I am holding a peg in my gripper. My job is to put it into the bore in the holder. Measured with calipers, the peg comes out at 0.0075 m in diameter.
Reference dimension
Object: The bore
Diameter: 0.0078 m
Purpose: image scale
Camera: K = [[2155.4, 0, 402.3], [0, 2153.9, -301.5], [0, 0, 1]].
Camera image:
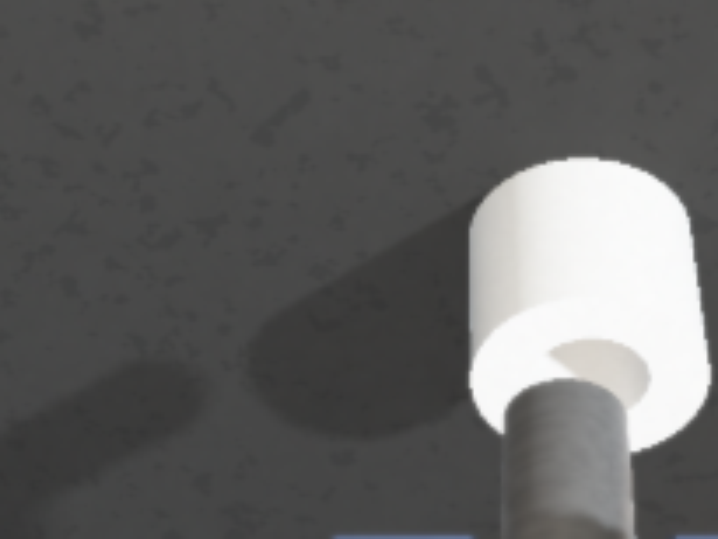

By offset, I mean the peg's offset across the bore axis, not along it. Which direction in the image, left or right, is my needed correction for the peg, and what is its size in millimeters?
Right, 2 mm
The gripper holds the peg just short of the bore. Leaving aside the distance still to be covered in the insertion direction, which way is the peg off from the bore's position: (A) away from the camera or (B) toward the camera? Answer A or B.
B
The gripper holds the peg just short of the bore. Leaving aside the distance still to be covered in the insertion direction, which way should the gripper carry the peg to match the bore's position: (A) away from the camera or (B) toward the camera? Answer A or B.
A
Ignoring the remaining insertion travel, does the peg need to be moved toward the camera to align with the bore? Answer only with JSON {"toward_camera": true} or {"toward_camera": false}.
{"toward_camera": false}
